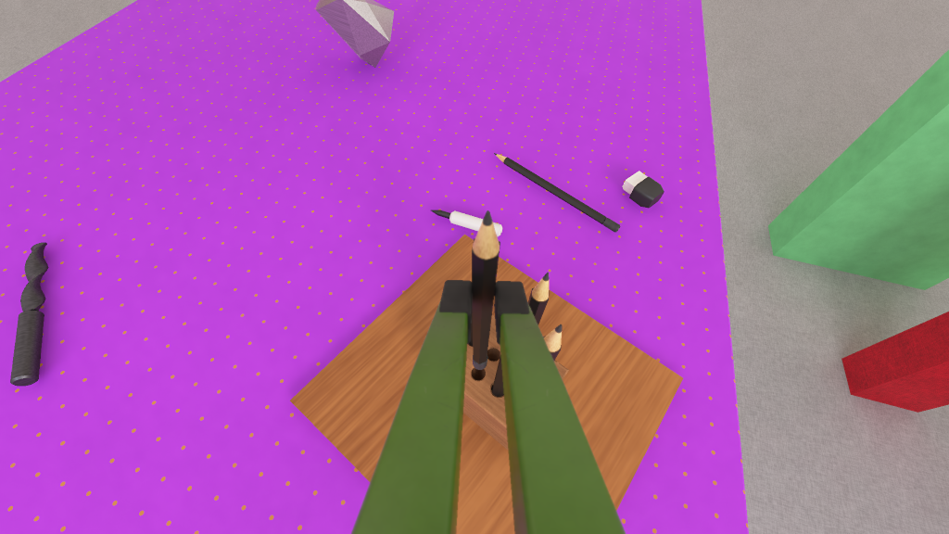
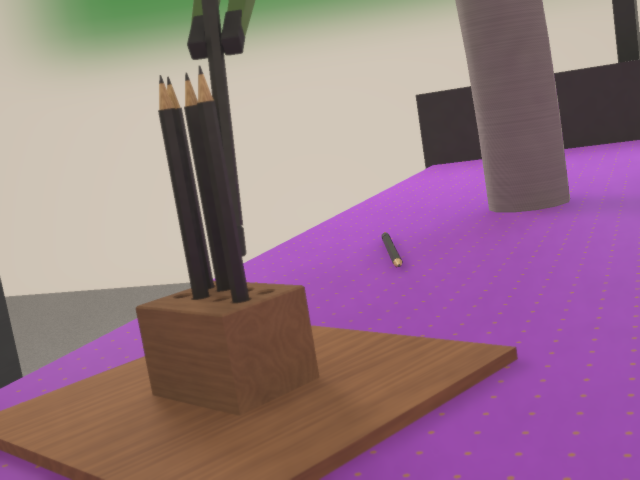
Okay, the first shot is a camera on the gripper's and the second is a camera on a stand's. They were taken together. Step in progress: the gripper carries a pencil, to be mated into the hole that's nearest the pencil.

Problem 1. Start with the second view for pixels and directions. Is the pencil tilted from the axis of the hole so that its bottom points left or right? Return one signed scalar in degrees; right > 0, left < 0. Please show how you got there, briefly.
Bottom at [238, 256]
50 mm back along its center line: [225, 139]
If it were straight, that would be at [217, 139]
The difference has a component of 7.5 px right
At about 2.41 px/mm, that's 7.5 / 2.41 = 3.1 mm
Its rear end leans asin(3.1 / 50) = 4° that way, so its bottom points left
So: -4
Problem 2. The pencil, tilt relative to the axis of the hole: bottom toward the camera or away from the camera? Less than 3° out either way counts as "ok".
Toward
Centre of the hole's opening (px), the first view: [478, 372]
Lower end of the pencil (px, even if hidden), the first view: [479, 363]
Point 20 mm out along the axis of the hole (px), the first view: [480, 359]
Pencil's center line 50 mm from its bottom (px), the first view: [481, 333]
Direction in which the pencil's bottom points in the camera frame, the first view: [0.00, 0.44, 0.90]
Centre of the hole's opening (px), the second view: [244, 290]
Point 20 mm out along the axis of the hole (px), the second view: [236, 244]
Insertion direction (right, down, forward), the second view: [0.16, 0.98, 0.16]
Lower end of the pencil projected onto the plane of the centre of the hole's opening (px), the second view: [244, 290]
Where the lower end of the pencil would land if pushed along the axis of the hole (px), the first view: [478, 372]
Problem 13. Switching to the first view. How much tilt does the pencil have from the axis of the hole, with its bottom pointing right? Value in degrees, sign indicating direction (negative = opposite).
1
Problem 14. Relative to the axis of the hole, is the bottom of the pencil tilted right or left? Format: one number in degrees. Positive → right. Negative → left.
1
